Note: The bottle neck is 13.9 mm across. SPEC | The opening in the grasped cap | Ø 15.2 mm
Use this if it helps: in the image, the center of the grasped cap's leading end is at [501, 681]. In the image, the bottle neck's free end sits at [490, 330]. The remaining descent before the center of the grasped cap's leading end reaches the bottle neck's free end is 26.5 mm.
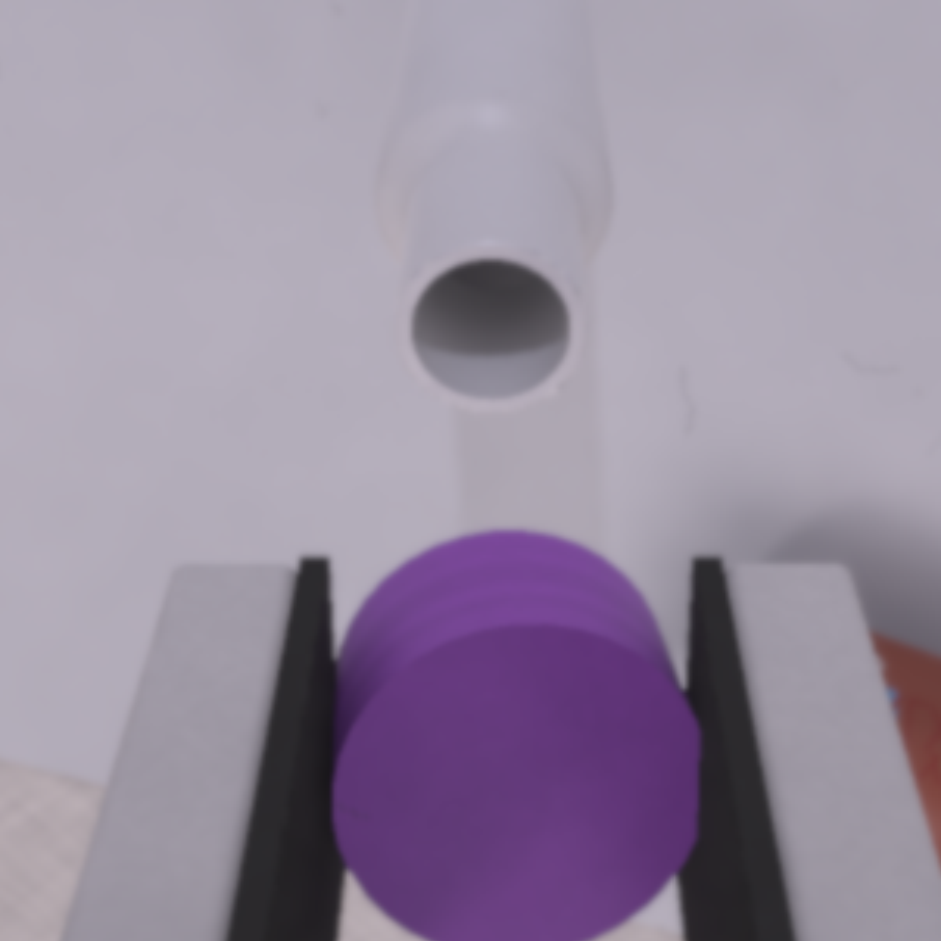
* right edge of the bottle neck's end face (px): [588, 331]
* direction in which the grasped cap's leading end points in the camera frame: [-0.10, -0.24, 0.97]
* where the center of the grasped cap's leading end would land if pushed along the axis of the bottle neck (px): [503, 436]
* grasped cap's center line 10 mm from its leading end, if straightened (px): [500, 810]
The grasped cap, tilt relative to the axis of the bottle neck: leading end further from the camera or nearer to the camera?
further
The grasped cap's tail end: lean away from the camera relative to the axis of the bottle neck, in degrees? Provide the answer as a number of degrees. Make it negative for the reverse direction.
-10
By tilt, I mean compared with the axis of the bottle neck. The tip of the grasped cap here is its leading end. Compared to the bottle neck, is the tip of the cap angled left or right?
Left.
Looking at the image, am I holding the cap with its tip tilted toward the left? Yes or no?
Yes
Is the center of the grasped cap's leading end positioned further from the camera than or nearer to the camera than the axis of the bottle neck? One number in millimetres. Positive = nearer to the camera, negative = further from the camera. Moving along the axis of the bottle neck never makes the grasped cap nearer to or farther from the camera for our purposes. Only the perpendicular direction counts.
-9
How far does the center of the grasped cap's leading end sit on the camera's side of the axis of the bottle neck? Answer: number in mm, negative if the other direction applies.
-9
